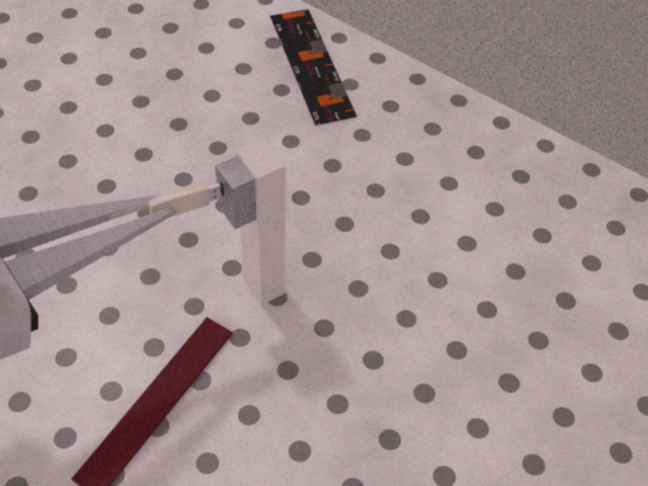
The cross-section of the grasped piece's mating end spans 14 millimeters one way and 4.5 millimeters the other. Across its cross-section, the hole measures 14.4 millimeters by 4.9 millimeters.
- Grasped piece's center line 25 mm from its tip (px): (185,200)
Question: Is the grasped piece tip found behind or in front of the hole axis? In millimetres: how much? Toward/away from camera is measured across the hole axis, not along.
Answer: Unclear from this view: probably between 3 mm in front and 9 mm behind. I'd look again from closer, or from another side.
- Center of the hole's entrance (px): (221,189)
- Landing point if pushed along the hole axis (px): (221,189)
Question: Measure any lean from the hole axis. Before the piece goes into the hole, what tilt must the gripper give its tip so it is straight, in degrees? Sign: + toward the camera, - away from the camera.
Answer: -5°
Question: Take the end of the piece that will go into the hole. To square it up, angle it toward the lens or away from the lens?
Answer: Away from the lens
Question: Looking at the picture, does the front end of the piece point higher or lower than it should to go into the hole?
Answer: lower
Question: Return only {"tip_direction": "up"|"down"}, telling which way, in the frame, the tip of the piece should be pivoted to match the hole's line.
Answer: {"tip_direction": "up"}
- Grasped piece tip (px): (219,189)
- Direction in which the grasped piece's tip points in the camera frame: [0.91, -0.30, 0.27]
